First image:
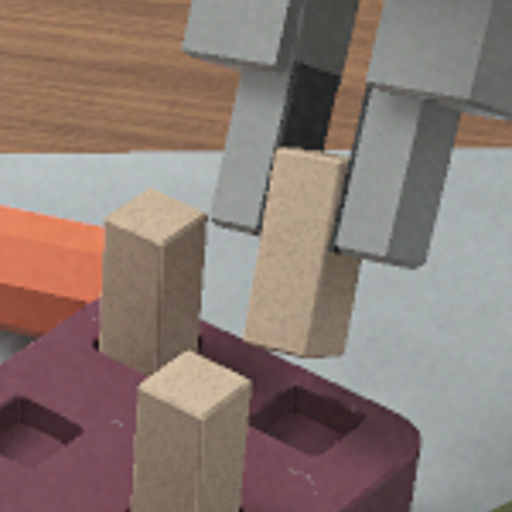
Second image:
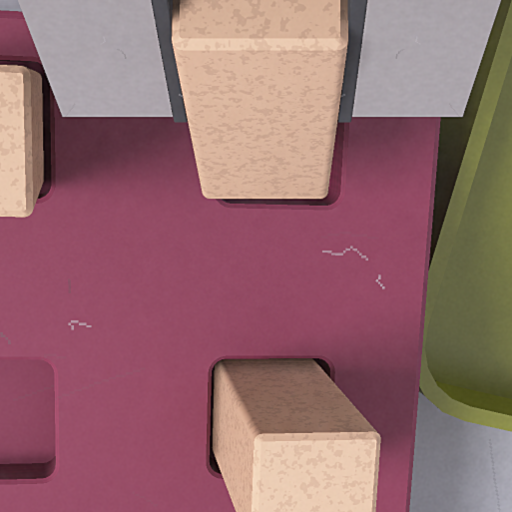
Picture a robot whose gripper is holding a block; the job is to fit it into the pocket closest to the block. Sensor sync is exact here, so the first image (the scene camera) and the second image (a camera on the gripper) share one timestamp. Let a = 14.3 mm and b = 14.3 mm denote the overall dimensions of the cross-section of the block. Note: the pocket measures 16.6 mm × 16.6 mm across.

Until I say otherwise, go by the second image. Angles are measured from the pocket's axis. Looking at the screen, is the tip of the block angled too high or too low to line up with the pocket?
Too low
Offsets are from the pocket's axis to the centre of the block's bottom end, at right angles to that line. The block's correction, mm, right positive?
4 mm
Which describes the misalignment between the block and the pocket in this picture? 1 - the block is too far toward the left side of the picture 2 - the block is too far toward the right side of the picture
1
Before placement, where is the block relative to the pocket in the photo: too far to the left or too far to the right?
It's too far to the left.
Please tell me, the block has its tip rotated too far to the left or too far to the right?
Too far to the right.
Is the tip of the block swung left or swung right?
It's swung right.
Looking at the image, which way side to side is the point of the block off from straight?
Right
